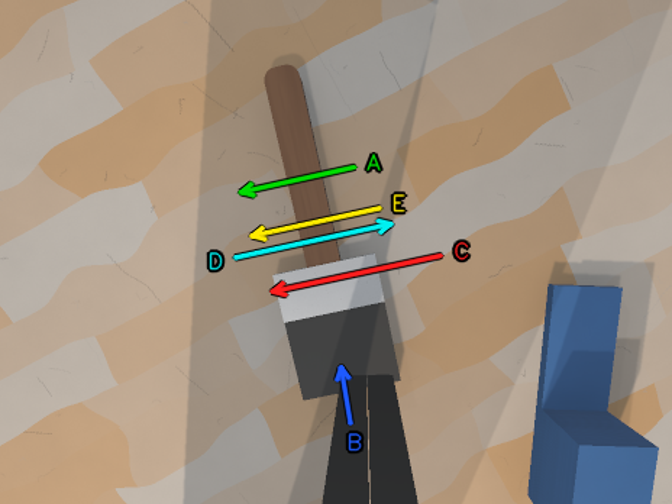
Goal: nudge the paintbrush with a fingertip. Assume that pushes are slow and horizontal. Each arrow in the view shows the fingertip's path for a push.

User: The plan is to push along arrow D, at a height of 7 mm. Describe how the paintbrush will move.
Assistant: It slides, and turns clockwise by about 40° (seen from above).
